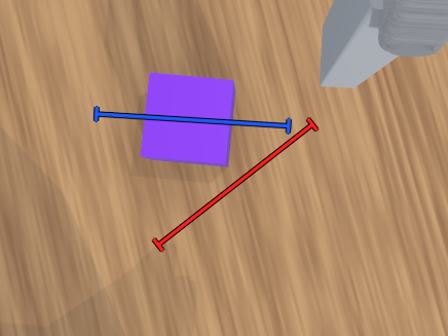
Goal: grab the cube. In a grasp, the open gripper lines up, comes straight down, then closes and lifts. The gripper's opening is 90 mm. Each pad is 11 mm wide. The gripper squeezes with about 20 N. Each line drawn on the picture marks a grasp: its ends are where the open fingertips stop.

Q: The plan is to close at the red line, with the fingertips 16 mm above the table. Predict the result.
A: The fingers miss it, and close on air.
